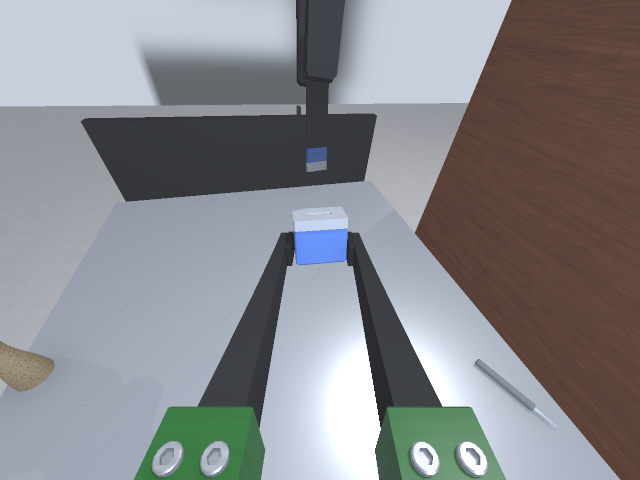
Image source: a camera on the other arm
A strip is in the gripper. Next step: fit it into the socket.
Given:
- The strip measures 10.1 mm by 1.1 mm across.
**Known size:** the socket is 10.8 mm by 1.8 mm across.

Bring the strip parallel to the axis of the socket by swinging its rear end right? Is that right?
no

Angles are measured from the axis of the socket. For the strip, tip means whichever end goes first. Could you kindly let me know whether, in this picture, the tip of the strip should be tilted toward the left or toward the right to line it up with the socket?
The tip should be tilted toward the right.

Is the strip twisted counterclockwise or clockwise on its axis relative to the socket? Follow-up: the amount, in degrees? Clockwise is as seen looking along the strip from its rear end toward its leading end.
counterclockwise, 24.1 degrees

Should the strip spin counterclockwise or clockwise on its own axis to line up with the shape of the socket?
clockwise

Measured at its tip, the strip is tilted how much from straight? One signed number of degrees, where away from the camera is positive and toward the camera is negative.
+4.3°

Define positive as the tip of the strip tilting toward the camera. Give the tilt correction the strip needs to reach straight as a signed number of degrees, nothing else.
4.3

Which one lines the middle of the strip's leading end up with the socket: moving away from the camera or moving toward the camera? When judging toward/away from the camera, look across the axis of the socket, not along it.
toward

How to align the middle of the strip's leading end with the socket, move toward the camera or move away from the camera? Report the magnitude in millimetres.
toward, 6.0 mm

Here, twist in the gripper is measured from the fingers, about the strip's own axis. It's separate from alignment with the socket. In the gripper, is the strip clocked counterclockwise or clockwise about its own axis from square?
counterclockwise
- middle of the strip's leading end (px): [316, 170]
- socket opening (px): [319, 213]
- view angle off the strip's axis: 74.3 degrees
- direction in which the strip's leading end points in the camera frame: [-0.02, 0.85, 0.52]
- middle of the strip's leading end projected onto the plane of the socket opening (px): [317, 209]
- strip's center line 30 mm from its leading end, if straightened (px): [315, 94]
